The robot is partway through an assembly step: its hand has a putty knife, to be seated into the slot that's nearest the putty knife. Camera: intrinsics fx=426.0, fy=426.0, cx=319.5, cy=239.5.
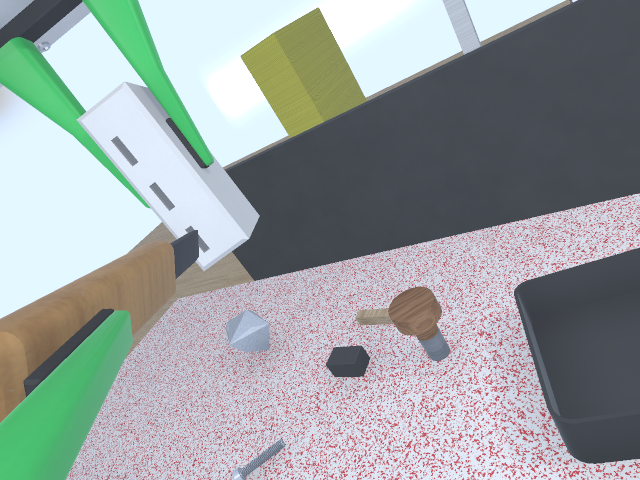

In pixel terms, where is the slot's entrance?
[197, 239]
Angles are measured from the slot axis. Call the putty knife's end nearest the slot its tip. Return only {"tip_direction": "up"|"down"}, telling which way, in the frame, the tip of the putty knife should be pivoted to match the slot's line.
{"tip_direction": "up"}
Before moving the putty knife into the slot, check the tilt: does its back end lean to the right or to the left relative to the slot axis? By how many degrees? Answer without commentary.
Left, 1 deg
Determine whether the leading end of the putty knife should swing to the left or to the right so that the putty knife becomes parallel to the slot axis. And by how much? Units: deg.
Left, 1 deg
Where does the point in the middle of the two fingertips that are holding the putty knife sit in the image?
[80, 325]
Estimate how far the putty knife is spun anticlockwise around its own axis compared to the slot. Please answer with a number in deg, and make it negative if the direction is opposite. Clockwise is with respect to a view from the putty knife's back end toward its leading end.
-36
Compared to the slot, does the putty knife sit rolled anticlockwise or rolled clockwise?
Clockwise
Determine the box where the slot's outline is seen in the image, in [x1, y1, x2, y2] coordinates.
[184, 225, 210, 253]
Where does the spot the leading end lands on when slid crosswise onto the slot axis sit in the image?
[192, 245]
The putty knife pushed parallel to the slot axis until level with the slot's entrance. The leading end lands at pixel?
[202, 237]
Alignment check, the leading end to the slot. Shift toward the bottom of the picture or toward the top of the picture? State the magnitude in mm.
Down, 1 mm
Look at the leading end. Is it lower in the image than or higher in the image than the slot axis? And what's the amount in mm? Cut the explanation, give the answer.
Higher, 1 mm
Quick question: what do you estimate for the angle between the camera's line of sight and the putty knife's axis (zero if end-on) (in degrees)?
18 deg
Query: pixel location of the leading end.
[197, 243]
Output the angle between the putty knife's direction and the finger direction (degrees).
4 deg
